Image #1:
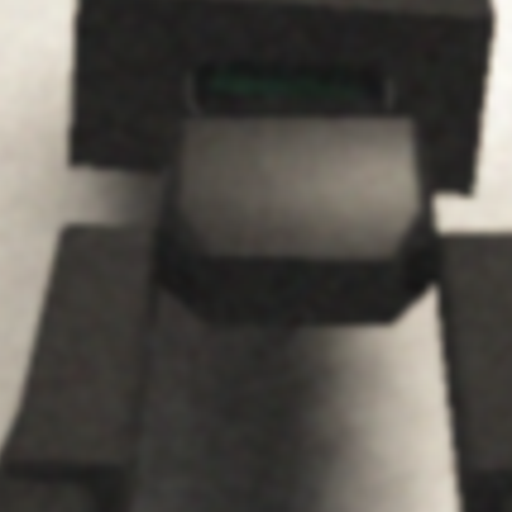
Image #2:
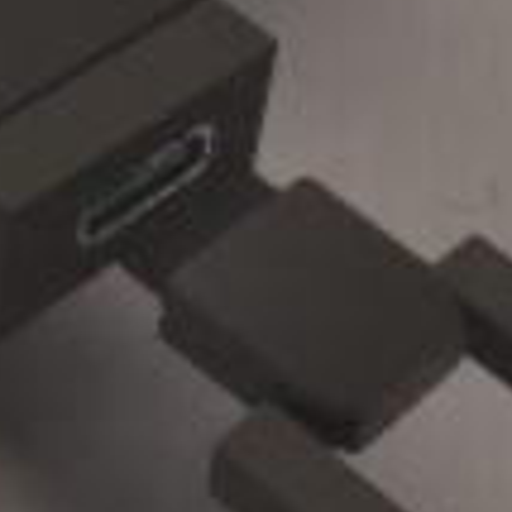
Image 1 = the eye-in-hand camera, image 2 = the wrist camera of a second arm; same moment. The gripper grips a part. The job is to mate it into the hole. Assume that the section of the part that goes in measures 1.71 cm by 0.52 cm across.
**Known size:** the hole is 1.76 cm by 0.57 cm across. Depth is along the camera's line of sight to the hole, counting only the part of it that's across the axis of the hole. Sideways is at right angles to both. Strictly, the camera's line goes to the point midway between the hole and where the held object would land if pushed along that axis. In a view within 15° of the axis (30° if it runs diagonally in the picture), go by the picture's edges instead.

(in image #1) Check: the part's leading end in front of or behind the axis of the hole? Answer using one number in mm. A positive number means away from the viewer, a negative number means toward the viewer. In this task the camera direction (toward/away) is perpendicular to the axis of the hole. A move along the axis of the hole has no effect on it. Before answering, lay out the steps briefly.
Image #1: tip at (294, 121), hole at (289, 93)
Image #2: tip at (176, 210), hole at (146, 184)
Let g be the gap along the axis, d the offset away from image #1's camera, and s the offset to the right in image #1
s ≈ 0.6 mm
In image #1 it looks 2.5 mm out along the axis: 0.42 g + 0.91 d = 2.5
In image #2 it looks 3.8 mm out along the axis: 0.9 g + 0.35 d + 0.25 s = 3.8
Solving: g = 3.6 mm, d = 1.1 mm
=> 1.1
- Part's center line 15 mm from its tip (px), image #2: (292, 299)
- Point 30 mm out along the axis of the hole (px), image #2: (379, 366)
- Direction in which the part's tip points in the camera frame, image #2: [-0.70, -0.48, 0.53]
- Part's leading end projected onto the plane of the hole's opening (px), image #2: (149, 189)
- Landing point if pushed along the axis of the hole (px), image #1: (295, 104)
